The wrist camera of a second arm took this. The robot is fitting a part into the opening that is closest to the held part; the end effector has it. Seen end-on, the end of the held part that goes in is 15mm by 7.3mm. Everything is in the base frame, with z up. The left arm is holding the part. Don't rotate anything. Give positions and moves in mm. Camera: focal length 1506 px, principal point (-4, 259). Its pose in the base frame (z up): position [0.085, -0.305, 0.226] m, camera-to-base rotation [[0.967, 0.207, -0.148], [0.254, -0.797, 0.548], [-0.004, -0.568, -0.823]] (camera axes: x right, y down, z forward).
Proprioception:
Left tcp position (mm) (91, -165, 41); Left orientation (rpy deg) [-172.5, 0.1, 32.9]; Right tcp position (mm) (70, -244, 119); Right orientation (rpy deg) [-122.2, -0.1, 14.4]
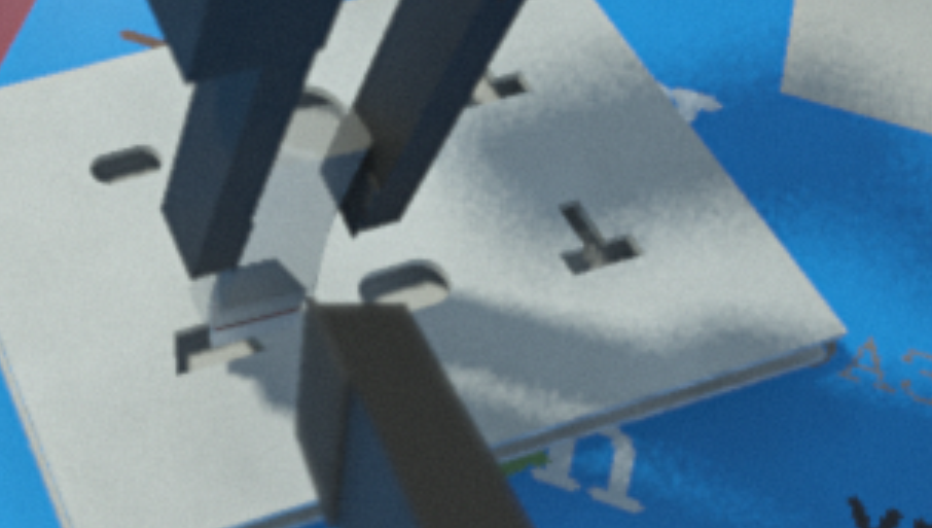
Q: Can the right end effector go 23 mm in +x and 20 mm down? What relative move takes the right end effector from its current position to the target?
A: (23, 0, -20)
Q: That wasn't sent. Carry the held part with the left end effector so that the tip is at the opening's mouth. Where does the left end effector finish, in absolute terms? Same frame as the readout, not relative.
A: (87, -167, 35)
